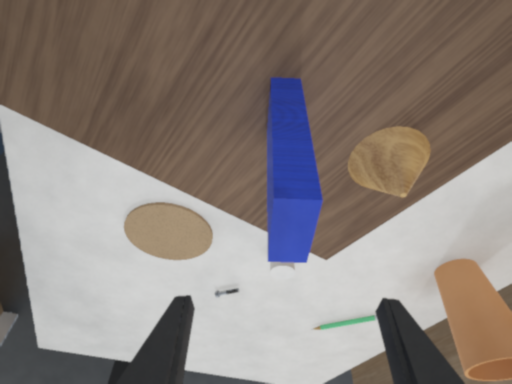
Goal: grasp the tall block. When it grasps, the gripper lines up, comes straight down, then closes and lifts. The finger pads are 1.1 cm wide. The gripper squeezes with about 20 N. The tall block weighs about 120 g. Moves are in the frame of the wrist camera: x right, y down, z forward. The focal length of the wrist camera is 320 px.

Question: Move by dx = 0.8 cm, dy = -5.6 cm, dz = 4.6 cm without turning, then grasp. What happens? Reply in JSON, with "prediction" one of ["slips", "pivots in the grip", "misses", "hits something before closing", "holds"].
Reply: {"prediction": "holds"}

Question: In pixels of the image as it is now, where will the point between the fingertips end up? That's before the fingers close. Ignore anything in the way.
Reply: (292, 169)

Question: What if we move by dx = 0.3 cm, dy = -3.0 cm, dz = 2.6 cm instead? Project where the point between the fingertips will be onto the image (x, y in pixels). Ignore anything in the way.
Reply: (286, 220)

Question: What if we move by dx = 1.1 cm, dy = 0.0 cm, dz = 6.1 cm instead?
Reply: (294, 266)
